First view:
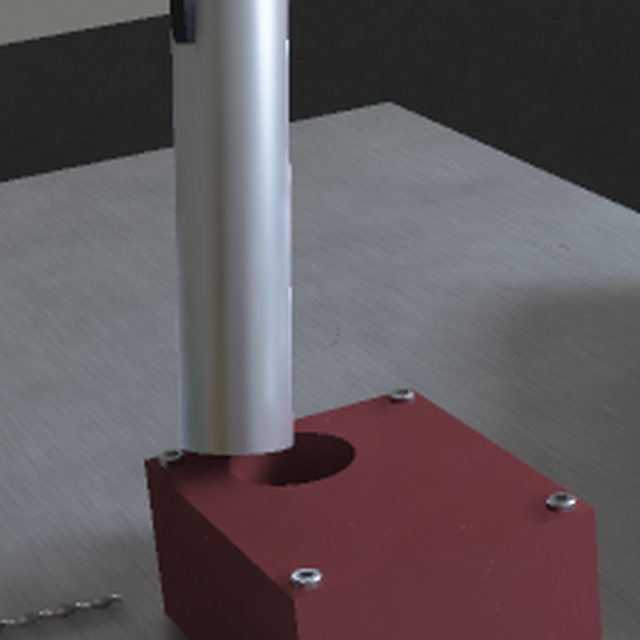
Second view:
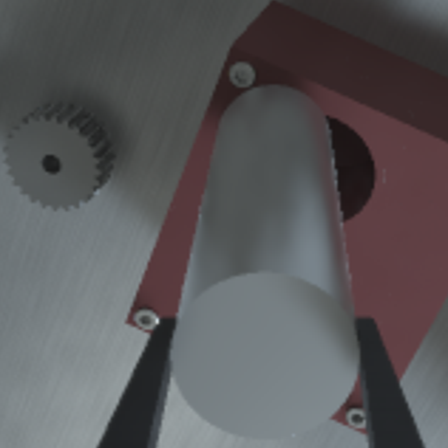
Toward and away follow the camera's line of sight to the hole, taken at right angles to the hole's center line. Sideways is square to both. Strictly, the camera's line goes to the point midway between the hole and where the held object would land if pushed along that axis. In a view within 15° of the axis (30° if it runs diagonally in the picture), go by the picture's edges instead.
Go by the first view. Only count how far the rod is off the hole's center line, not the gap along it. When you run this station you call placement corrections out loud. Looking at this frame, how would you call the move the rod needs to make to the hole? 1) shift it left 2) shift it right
2

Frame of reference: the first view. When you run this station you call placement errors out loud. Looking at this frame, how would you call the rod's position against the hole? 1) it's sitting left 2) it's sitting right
1

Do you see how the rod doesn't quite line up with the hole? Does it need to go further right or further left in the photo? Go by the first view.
It needs to go further right.

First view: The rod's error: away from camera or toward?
Away from the camera.

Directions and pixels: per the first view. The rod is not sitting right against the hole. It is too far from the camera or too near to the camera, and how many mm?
Too far from the camera, by 1.3 mm.

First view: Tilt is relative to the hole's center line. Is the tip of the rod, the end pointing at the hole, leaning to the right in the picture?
No

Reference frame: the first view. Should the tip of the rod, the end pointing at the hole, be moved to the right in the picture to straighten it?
Yes

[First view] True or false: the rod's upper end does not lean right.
false

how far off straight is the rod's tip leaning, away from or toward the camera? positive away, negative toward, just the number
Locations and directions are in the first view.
-13°

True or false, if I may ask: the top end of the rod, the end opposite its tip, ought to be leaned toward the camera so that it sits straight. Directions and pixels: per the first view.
True
